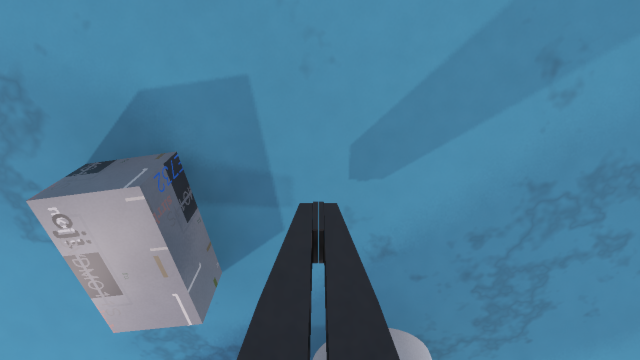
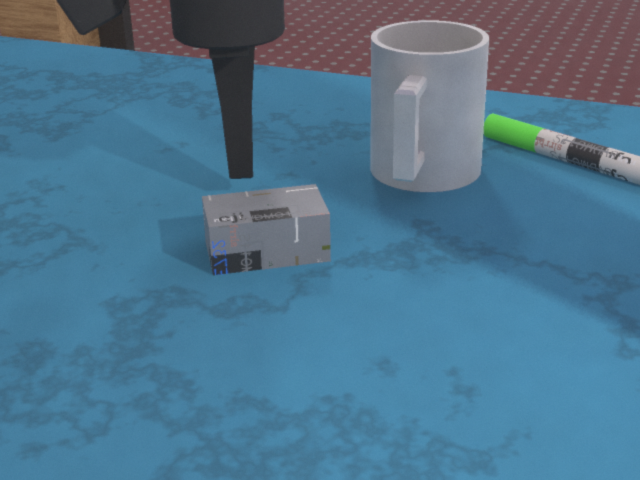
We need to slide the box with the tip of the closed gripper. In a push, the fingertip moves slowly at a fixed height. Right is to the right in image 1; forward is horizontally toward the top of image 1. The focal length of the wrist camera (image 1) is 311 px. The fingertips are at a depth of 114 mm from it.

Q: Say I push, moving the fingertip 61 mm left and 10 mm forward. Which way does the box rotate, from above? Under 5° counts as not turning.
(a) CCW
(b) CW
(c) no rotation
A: a

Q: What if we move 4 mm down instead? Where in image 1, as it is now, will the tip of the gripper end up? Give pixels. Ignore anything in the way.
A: (318, 210)
